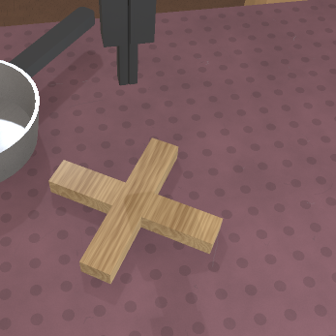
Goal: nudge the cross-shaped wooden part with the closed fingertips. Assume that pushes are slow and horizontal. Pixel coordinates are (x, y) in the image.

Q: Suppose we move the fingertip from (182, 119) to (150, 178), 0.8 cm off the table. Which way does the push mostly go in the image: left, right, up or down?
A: down

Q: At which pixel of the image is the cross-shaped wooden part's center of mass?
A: (133, 204)

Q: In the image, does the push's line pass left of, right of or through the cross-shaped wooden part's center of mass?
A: Through it

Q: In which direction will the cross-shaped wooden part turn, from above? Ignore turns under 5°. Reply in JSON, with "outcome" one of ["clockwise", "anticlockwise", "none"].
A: {"outcome": "none"}
